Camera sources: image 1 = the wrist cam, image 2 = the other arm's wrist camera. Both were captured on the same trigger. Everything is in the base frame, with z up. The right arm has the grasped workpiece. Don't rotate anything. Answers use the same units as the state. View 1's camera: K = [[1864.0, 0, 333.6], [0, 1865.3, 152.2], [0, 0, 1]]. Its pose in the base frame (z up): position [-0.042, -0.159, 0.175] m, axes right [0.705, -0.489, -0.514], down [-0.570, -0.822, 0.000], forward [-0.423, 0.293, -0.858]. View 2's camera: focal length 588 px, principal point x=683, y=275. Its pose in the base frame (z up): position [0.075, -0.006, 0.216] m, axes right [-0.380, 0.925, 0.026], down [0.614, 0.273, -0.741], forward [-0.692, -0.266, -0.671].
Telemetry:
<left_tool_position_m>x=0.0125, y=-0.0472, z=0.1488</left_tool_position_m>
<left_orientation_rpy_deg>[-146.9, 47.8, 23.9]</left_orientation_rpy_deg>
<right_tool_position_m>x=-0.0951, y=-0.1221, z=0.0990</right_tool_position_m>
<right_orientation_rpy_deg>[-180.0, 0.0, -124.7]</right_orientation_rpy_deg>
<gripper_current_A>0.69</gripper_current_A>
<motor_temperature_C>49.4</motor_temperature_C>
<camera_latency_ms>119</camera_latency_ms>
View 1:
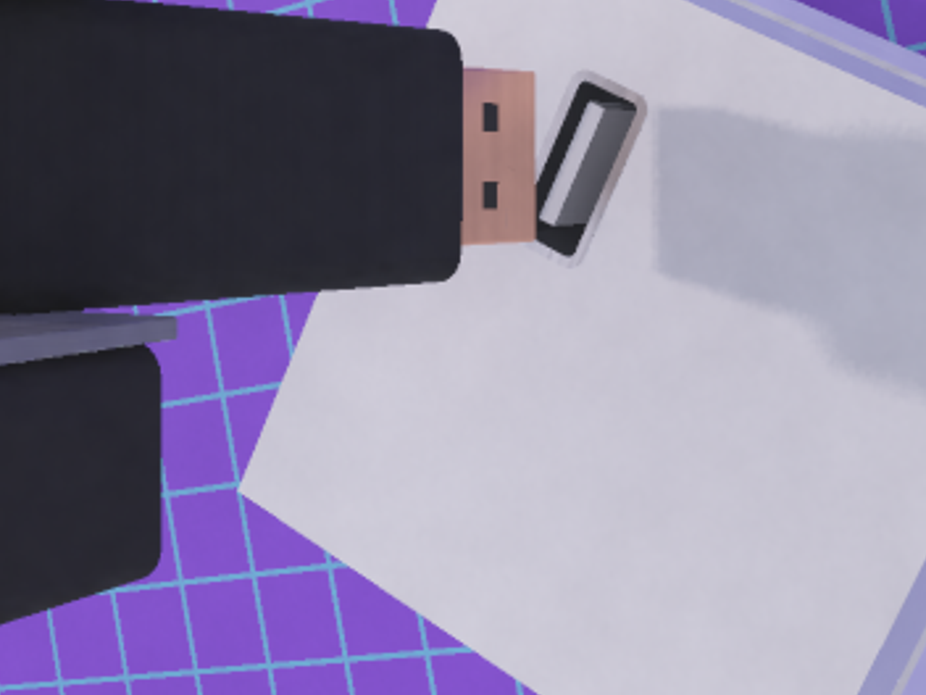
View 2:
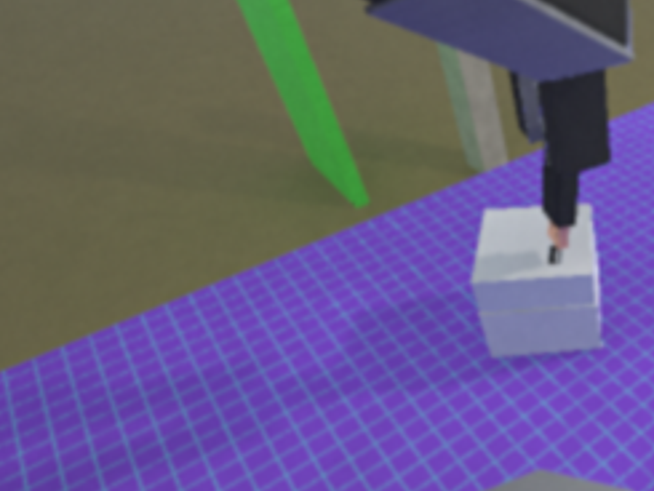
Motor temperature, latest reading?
49.4 C
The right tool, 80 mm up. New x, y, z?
x=-0.0951, y=-0.1221, z=0.1790
